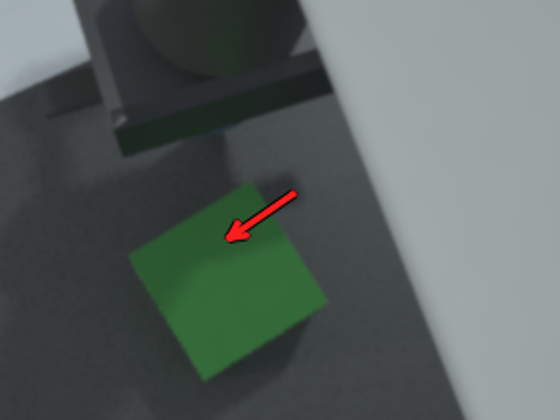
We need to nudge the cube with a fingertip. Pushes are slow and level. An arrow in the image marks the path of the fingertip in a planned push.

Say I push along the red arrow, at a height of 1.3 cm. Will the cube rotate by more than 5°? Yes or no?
Yes

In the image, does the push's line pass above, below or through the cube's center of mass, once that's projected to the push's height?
Above it

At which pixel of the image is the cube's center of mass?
(226, 286)

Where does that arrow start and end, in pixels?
From (293, 193) to (229, 237)
